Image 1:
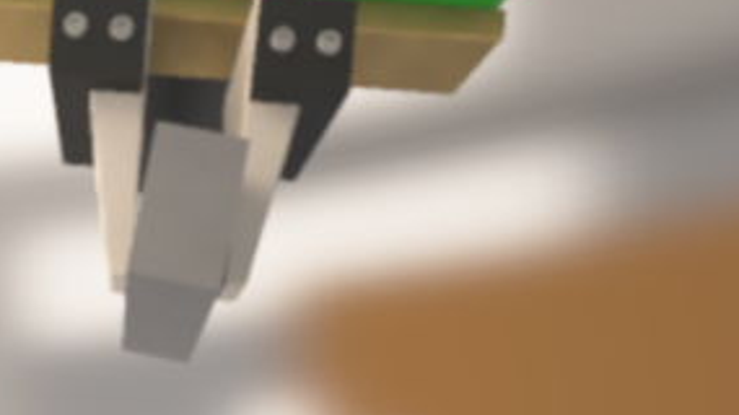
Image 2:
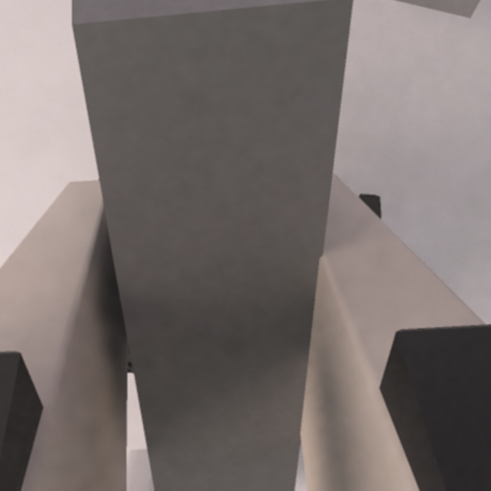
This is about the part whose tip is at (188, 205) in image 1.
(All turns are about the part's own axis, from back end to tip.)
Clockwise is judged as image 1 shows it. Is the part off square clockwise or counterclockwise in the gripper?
Clockwise
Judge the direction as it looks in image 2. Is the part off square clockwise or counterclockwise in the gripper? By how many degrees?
Counterclockwise, 7°
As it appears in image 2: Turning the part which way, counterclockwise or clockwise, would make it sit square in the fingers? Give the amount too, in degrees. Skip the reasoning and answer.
Clockwise, 7°
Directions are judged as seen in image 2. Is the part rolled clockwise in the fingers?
No
